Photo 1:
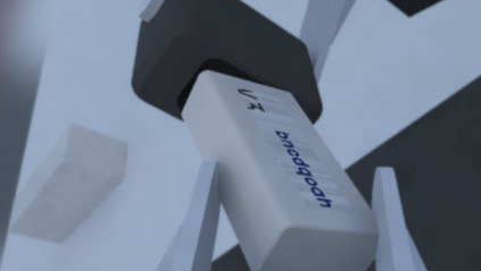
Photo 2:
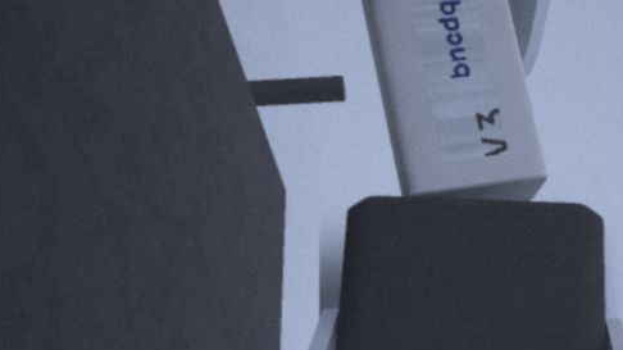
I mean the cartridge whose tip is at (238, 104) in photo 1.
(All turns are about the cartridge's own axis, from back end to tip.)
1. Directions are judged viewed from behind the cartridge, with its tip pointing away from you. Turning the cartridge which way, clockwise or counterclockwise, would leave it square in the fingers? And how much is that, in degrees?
Counterclockwise, 29°
